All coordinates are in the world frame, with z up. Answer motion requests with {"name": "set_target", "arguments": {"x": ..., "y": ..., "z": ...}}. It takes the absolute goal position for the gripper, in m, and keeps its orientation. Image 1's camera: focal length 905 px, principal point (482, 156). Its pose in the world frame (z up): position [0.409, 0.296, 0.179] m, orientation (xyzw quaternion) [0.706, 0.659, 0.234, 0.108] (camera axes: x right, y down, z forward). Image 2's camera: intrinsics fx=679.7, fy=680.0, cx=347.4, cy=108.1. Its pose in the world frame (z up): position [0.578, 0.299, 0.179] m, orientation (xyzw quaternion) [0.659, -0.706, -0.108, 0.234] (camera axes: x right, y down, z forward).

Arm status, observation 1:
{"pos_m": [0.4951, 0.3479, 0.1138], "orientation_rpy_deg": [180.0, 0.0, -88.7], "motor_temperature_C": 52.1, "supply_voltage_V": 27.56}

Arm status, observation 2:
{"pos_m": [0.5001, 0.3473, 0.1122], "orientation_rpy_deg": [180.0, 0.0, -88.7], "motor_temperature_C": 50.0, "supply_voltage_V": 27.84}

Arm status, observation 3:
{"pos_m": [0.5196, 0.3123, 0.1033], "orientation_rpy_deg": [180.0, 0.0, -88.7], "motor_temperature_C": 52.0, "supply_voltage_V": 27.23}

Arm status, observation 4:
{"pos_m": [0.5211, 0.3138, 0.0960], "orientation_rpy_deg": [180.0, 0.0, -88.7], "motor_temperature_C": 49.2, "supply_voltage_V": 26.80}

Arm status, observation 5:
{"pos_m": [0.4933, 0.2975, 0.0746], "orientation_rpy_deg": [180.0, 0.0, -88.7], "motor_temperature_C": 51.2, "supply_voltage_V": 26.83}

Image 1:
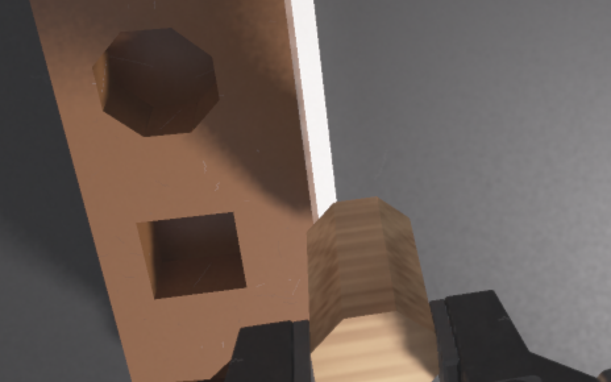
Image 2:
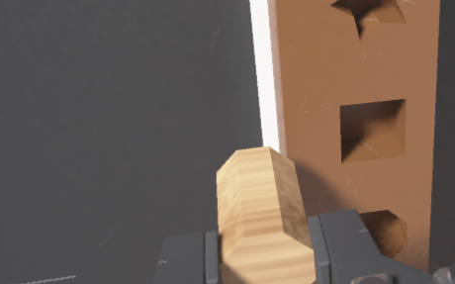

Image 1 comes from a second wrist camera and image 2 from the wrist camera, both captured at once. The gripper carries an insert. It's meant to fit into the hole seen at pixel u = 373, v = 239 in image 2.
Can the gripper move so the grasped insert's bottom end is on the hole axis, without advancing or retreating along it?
{"name": "set_target", "arguments": {"x": 0.4651, "y": 0.2690, "z": 0.0746}}
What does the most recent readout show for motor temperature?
51.2 C
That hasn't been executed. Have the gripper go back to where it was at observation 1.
{"name": "set_target", "arguments": {"x": 0.4951, "y": 0.3479, "z": 0.1138}}
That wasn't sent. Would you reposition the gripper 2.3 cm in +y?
{"name": "set_target", "arguments": {"x": 0.4933, "y": 0.3205, "z": 0.0746}}
